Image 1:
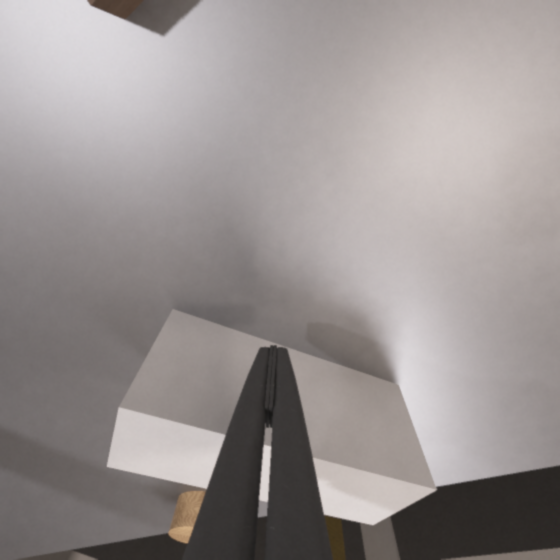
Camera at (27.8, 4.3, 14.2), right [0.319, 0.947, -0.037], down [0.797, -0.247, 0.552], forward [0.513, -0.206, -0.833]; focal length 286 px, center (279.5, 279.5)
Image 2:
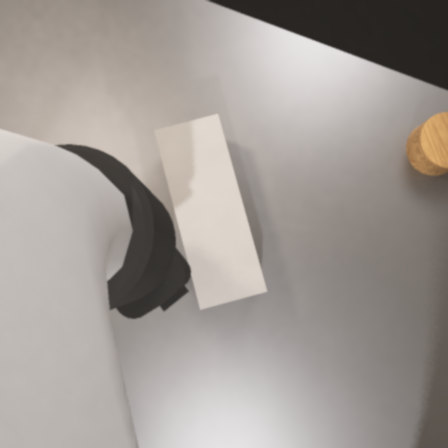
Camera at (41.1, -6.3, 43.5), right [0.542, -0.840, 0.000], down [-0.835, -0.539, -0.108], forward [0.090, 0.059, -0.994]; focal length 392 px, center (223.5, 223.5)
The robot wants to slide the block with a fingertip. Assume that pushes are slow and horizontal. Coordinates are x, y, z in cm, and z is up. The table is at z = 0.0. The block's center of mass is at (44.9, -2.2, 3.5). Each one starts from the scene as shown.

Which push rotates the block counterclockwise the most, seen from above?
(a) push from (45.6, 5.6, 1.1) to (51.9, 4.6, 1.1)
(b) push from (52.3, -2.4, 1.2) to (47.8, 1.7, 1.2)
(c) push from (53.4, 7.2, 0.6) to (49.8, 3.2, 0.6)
(b)
